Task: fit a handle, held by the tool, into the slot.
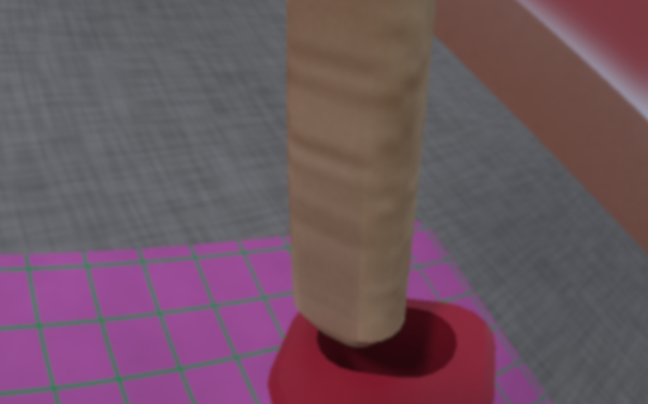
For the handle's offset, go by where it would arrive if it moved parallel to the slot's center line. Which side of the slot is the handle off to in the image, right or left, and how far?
Left, 5 mm
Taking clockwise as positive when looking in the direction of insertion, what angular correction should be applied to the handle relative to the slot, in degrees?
-20°
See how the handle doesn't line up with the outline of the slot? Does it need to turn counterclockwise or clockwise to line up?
counterclockwise
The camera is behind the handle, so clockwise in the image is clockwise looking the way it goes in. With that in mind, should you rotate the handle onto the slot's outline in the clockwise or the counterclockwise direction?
Rotate it in the counterclockwise direction.
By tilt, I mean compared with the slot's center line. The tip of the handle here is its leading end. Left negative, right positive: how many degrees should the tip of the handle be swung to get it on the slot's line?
3°
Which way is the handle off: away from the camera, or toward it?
away
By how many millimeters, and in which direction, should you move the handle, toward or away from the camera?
2 mm toward the camera
